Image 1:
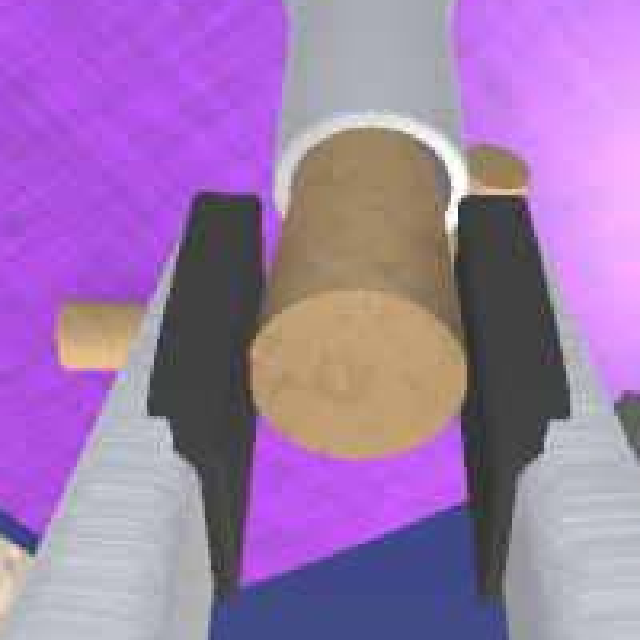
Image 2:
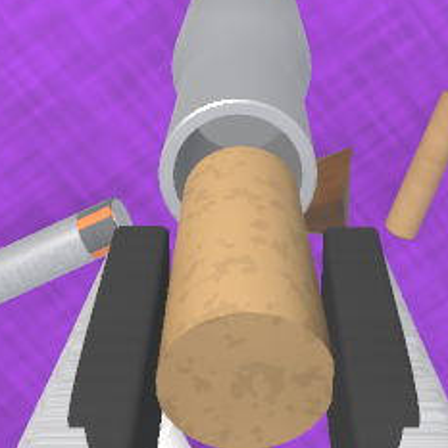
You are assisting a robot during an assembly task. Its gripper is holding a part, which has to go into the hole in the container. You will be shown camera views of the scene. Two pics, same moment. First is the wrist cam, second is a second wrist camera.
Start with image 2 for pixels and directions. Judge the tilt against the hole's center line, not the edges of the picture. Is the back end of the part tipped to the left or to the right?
right
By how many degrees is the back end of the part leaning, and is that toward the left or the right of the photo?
2°, toward the right.
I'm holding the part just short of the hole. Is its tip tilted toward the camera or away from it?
Toward the camera.
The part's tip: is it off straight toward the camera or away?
Toward, by 10°.
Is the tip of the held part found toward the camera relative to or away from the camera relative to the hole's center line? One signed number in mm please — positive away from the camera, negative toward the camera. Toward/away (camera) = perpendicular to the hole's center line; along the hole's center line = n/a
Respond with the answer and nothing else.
2.1
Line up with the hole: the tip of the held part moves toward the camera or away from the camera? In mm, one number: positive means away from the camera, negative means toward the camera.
-2.1
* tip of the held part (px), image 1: [367, 192]
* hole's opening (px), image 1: [371, 192]
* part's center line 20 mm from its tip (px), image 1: [362, 284]
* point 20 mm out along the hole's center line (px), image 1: [372, 307]
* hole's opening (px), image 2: [237, 175]
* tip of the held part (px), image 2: [241, 196]
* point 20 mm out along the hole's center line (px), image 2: [235, 237]
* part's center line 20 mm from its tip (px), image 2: [243, 286]
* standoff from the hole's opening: 2.6 mm
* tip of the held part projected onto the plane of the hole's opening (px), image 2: [241, 188]
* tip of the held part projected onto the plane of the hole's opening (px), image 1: [367, 178]
